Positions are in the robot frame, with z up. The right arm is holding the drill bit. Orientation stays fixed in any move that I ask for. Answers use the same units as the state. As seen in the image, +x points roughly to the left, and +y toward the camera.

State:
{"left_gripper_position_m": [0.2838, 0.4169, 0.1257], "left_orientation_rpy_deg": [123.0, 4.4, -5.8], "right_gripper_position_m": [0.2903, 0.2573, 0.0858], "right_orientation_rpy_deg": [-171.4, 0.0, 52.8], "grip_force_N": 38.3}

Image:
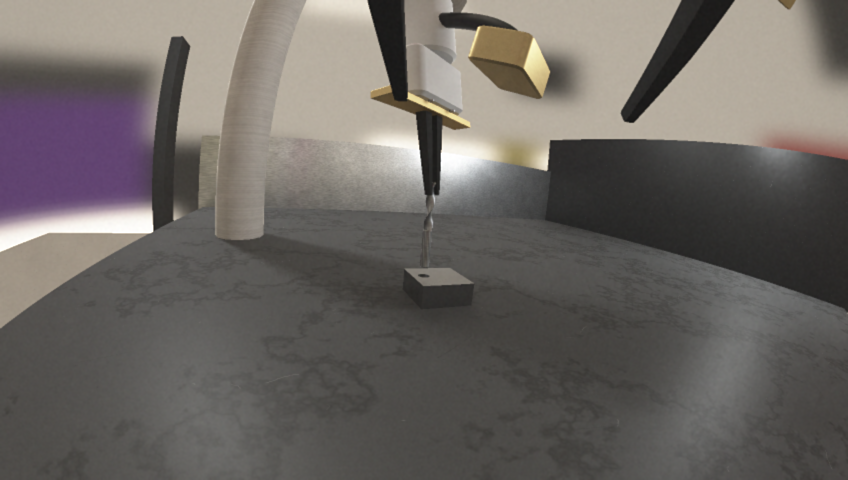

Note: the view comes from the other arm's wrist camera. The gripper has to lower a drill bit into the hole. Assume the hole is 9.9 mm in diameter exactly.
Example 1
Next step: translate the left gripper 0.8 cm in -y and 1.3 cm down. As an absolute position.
[0.2838, 0.4089, 0.1127]
